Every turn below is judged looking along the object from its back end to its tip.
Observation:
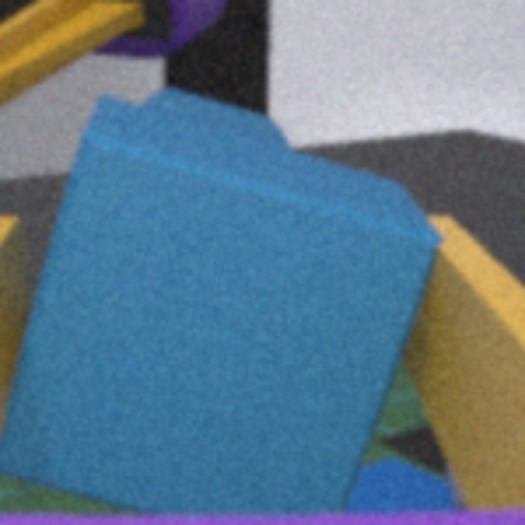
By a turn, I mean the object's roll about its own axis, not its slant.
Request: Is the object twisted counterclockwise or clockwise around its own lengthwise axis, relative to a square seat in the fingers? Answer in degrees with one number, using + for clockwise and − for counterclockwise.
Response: 17
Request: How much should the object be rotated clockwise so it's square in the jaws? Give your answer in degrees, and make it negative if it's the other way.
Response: -17
